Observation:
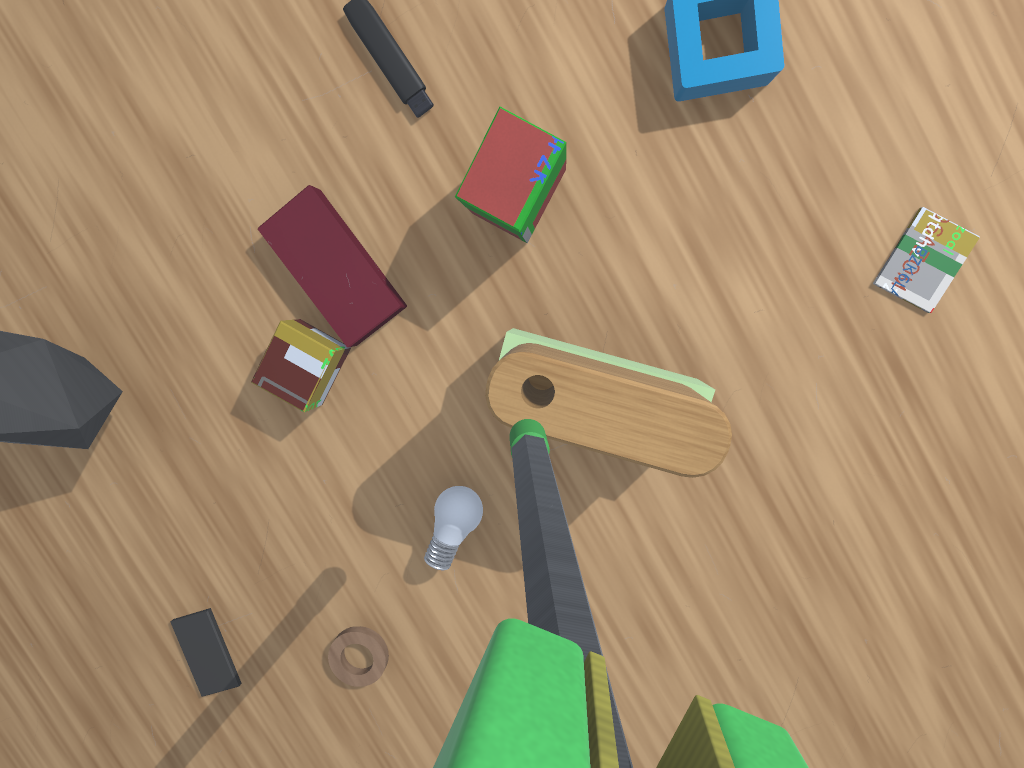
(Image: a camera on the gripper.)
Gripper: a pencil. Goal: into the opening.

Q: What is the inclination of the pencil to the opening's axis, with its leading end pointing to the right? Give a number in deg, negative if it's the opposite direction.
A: -7

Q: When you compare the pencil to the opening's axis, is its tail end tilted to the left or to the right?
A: Right

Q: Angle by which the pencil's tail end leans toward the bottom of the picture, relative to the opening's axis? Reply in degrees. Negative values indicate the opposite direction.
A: 5

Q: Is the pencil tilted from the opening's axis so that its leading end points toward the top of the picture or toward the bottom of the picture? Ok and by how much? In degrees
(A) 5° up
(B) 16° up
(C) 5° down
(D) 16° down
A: A

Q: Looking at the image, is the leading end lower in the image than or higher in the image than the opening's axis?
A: Lower

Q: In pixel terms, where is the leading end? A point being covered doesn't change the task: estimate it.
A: x=527, y=435

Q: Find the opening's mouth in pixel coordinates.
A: x=537, y=391

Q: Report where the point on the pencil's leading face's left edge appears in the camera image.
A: x=513, y=435

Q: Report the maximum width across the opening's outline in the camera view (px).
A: 34 px

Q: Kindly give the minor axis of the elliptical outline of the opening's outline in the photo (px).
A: 33 px

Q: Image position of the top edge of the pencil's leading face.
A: x=527, y=421

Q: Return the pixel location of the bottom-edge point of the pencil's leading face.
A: x=527, y=448

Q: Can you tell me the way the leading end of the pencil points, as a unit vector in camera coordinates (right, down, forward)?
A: [-0.03, -0.23, 0.97]

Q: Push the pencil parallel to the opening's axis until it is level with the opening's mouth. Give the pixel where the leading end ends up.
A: x=531, y=420
